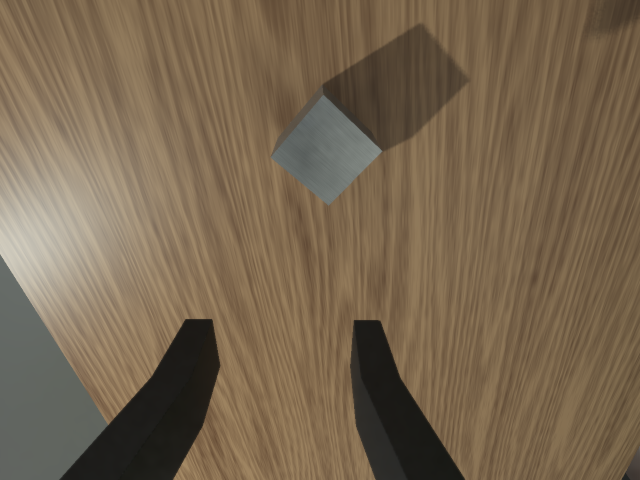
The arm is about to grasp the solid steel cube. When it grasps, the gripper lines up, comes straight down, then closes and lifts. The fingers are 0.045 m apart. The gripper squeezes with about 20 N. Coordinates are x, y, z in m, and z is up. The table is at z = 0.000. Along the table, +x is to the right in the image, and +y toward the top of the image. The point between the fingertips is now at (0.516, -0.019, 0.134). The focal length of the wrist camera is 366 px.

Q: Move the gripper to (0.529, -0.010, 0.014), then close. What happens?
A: It slips out as the fingers close.

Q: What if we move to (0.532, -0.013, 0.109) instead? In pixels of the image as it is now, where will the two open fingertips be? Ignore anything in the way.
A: (269, 284) and (386, 285)

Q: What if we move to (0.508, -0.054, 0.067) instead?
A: (239, 300) and (323, 300)
